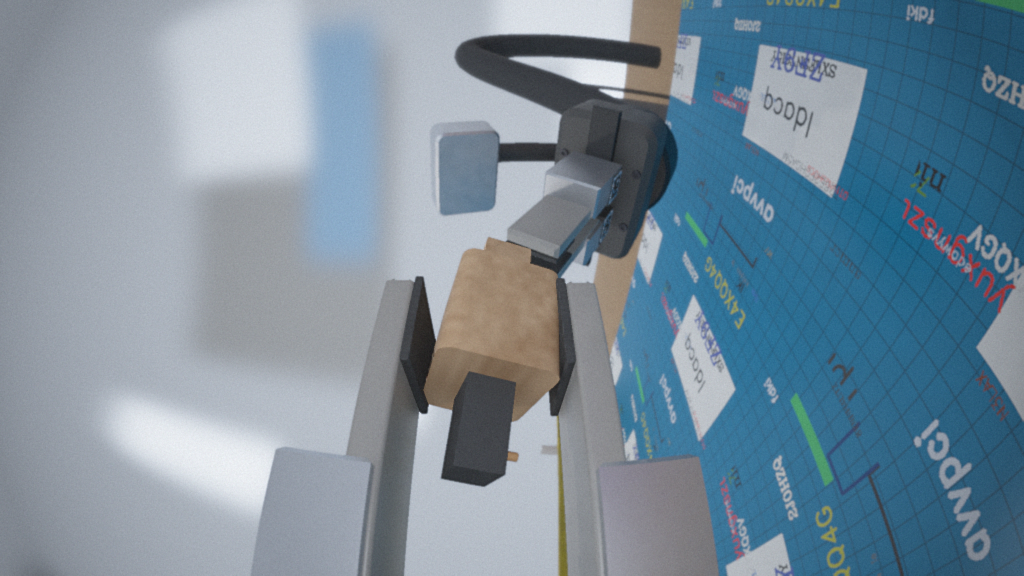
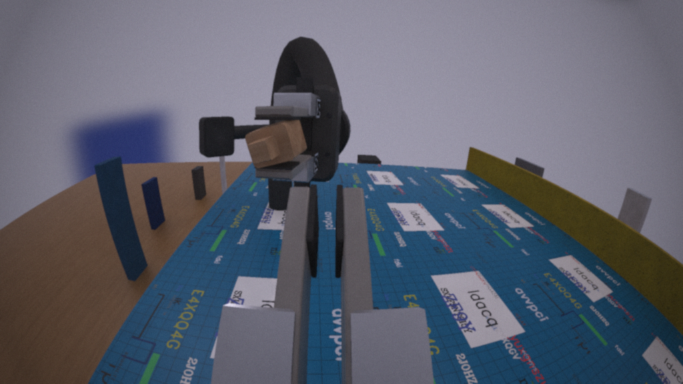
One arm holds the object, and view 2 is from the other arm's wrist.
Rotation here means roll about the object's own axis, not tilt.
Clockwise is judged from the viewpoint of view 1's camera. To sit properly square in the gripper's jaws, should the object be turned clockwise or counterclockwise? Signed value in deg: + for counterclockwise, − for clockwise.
+16
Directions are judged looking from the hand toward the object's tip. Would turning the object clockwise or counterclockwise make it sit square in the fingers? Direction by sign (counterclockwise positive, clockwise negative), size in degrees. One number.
+16
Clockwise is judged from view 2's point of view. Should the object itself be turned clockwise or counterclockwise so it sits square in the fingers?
clockwise
